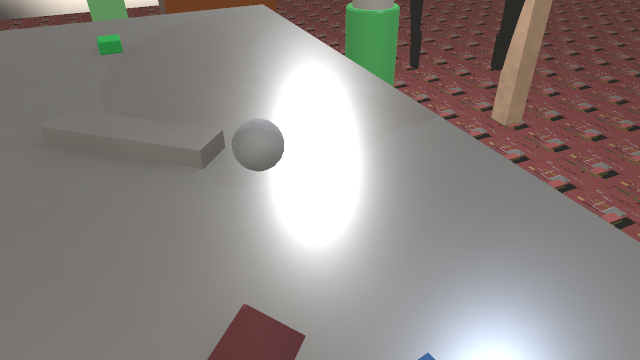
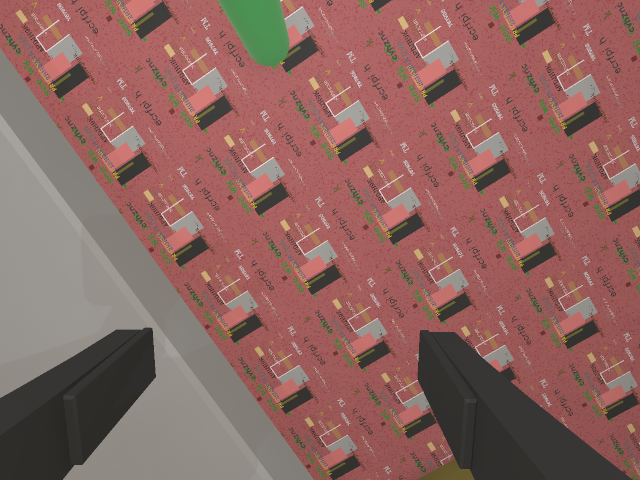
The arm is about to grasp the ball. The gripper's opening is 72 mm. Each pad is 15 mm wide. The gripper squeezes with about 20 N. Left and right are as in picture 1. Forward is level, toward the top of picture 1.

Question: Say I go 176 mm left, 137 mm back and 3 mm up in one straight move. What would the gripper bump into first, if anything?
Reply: Nothing
